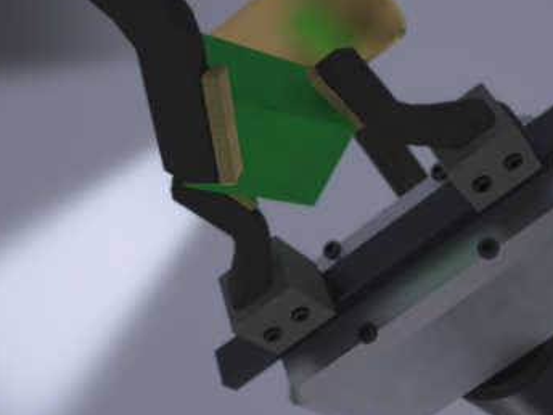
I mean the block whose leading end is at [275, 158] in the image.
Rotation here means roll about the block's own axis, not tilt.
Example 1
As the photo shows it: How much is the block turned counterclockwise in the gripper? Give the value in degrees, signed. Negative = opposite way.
25
